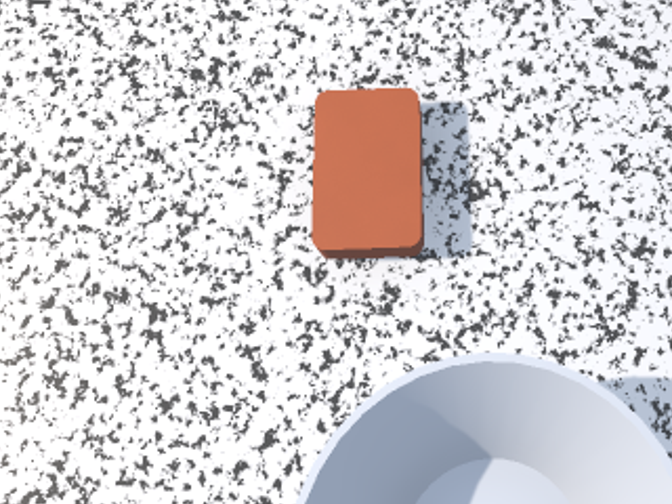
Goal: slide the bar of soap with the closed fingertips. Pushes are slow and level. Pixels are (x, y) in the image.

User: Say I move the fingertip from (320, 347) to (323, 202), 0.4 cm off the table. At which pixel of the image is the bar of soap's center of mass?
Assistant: (369, 173)

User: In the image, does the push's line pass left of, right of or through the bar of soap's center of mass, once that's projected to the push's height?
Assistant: Left of it

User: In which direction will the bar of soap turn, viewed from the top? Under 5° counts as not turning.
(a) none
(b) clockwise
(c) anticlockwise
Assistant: b
